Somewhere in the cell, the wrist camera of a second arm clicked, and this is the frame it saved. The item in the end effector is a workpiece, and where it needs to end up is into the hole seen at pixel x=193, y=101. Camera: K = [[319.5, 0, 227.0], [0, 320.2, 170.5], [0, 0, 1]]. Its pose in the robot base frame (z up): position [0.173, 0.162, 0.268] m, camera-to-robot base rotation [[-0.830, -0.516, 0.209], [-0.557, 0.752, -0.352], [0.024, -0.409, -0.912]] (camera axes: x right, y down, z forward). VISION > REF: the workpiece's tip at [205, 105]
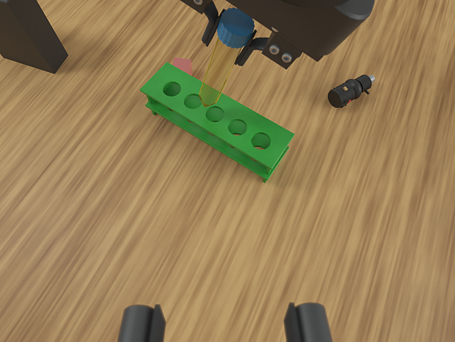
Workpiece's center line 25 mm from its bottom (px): [211, 88]
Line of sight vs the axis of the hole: 37 degrees
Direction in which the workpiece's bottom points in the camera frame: [-0.26, 0.31, 0.91]
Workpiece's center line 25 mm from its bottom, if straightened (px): [203, 85]
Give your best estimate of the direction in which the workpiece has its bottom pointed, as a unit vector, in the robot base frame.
[0.25, 0.06, -0.97]
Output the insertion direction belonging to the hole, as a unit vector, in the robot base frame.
[0.00, 0.00, -1.00]
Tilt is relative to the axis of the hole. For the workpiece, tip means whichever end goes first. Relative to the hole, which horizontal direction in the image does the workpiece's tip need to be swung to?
Right
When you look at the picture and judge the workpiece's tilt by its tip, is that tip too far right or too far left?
The tip is too far left.
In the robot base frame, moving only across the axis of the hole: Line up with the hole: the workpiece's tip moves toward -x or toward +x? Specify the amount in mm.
15.7 mm +x
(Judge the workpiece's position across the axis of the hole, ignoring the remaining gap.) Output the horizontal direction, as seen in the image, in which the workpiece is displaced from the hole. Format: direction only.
right
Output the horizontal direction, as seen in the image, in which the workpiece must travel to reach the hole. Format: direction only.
left
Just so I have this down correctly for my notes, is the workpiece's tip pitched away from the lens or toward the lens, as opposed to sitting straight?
Away
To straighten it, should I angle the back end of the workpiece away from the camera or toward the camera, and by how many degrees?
Away from the camera, 7 degrees
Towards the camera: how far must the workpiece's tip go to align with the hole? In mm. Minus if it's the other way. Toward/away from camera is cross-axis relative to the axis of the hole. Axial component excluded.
-12.6
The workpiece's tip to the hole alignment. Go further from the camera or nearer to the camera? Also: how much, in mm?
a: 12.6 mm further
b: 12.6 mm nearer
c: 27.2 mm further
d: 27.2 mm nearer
a
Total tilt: 15 degrees
